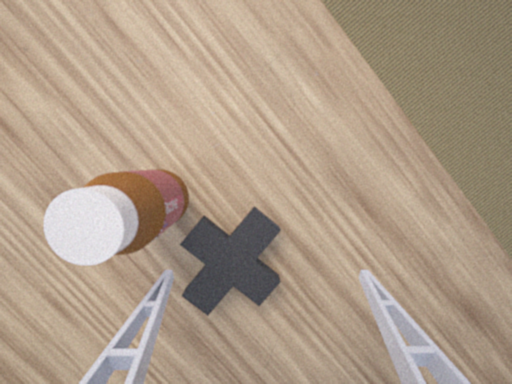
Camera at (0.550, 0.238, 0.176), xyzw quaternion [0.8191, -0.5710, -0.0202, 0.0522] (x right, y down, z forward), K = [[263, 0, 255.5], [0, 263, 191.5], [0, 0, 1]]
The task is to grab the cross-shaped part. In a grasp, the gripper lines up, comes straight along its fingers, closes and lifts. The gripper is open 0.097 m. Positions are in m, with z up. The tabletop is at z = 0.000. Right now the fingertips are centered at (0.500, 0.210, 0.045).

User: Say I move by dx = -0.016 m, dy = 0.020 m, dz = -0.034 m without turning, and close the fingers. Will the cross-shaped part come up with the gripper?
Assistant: No.

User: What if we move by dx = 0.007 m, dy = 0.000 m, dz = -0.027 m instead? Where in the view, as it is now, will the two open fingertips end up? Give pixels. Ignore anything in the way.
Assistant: (189, 245) and (345, 245)

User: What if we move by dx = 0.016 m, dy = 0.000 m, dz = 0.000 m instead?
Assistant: (183, 245) and (371, 245)

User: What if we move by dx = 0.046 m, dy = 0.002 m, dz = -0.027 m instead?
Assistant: (207, 184) and (366, 186)

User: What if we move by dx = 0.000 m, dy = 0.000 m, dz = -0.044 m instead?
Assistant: (191, 246) and (332, 247)

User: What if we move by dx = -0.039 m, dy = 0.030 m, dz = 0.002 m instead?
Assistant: (91, 325) and (280, 324)
